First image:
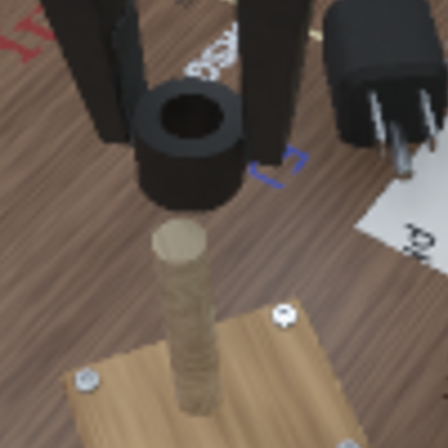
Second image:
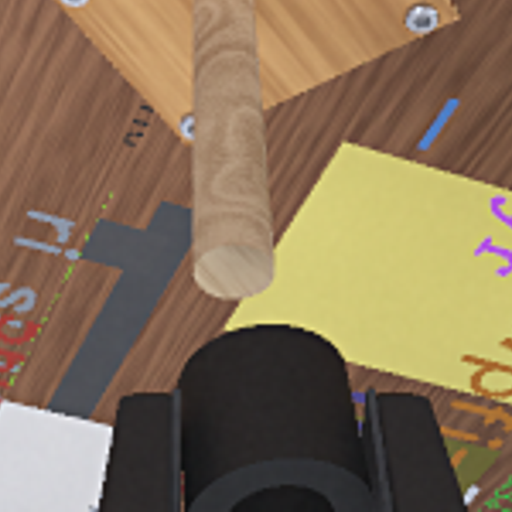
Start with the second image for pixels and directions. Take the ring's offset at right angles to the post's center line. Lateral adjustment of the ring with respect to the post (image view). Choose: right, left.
Left
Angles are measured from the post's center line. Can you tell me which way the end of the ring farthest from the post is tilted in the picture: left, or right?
Right
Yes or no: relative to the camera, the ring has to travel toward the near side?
No
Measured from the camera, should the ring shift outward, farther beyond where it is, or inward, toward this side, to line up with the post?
Outward
